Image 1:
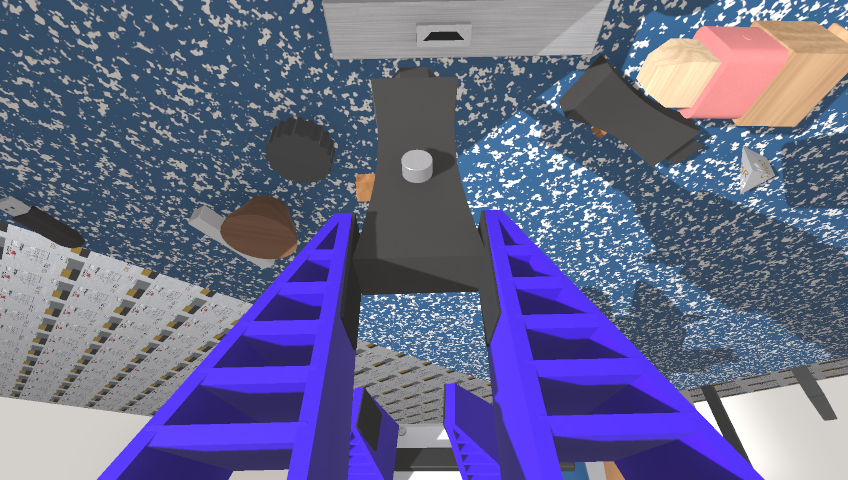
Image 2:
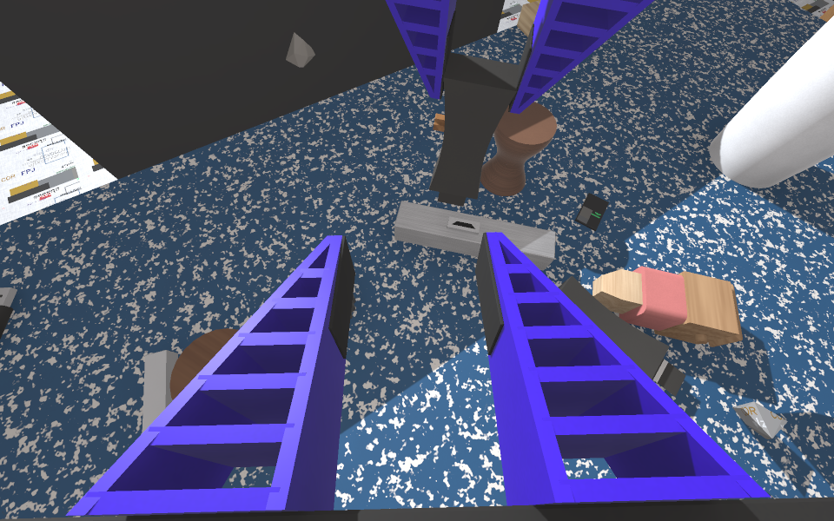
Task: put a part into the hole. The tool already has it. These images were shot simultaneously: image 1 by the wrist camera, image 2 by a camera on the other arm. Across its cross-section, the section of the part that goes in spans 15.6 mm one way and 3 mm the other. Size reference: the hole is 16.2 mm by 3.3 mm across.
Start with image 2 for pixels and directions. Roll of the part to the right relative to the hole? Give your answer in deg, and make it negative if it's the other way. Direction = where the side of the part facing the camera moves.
0

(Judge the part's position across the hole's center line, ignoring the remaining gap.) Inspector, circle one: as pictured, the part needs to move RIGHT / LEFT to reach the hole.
Right
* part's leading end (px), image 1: (414, 71)
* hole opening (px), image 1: (443, 36)
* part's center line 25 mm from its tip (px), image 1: (415, 113)
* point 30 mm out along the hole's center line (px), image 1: (449, 77)
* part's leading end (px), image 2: (450, 202)
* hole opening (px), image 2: (463, 224)
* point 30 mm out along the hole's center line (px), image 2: (472, 197)
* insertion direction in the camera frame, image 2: [-0.04, 0.42, 0.91]
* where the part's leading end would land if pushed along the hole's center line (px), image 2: (446, 222)
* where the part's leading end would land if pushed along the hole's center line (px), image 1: (413, 39)
